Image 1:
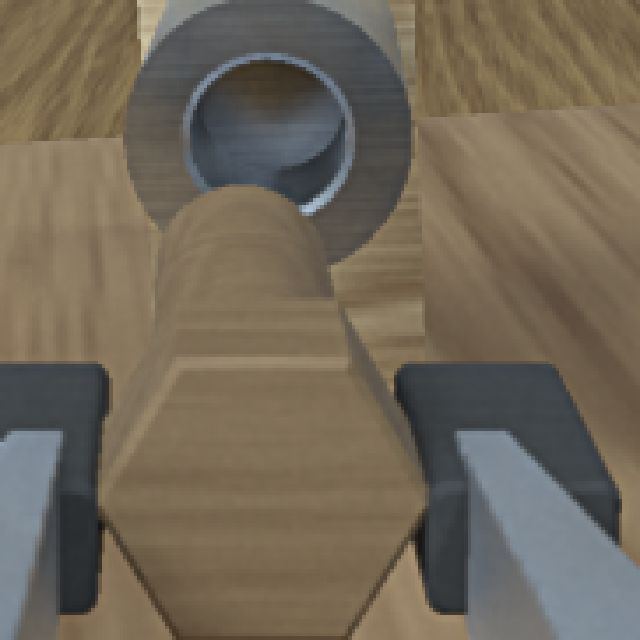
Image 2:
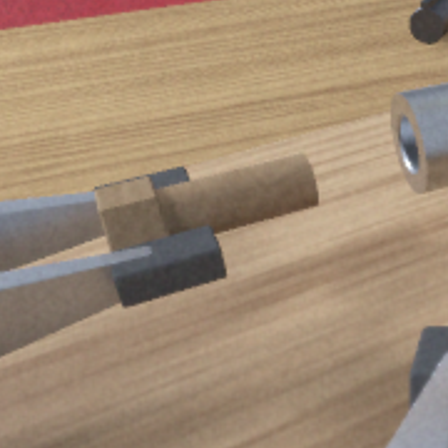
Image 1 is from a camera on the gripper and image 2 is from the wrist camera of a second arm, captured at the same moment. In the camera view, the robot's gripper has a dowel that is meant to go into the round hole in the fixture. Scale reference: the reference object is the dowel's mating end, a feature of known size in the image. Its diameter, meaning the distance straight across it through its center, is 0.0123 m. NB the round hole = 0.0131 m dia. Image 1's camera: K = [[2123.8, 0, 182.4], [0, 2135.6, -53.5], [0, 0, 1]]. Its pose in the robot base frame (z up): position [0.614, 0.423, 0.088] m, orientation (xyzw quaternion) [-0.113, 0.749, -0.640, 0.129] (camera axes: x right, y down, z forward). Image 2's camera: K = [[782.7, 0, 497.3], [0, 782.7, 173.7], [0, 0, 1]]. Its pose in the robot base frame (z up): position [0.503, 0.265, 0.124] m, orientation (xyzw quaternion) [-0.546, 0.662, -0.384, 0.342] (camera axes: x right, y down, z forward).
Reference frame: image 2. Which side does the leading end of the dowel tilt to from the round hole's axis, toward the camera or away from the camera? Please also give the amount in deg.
away, 3°
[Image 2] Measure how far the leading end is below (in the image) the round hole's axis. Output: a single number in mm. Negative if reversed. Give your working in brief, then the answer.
Leading end at [309, 179], round hole at [407, 144]
Gap along the axis ≈ 23.1 mm
Pushed straight in, it lands at [407, 156]
Its miss has a component of 11.8 px down in the image
Scale that way ≈ 4.32 px/mm
Offset = 11.8 / 4.32 = 2.7 mm
So: 2.7
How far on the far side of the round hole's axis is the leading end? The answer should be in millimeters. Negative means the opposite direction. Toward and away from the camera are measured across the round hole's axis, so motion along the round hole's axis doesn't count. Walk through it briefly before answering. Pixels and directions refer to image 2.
Image 2: leading end at [309, 179], round hole at [407, 144]
Image 1: leading end at [241, 268], round hole at [268, 138]
Let g be the gap along the axis, d the offset away from image 2's camera, and s the offset downward in image 2
s ≈ 2.7 mm
In image 2 it looks 23.1 mm out along the axis: 0.96 g + 0.27 d = 23.1
In image 1 it looks -0.9 mm across the axis (right is positive): -0.82 d + 0.58 s = -0.9
Solving: g = 23.2 mm, d = 3.0 mm
So: 3.0
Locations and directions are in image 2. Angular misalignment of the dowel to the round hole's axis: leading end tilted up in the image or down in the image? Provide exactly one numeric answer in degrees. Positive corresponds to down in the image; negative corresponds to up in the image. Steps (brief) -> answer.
Leading end at [309, 179]
30 mm back along its center line: [168, 216]
If it were straight, that would be at [167, 213]
The difference has a component of 3.9 px down in the image
At about 4.82 px/mm, that's 3.9 / 4.82 = 0.8 mm
Its back end leans asin(0.8 / 30) = 2° that way, so its leading end points up in the image
So: -2
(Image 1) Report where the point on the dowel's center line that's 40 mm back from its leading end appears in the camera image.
[261, 491]
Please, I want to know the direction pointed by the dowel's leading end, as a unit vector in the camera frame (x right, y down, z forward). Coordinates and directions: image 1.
[0.00, -0.15, 0.99]
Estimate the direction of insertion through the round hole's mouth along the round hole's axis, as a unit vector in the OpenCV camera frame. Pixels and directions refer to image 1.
[0.07, -0.15, 0.99]
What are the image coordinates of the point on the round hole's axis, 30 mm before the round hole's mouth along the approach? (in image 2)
[276, 174]
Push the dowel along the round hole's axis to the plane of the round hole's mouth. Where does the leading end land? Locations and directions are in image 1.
[251, 184]
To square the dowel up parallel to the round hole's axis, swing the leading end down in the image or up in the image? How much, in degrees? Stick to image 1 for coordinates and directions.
0°
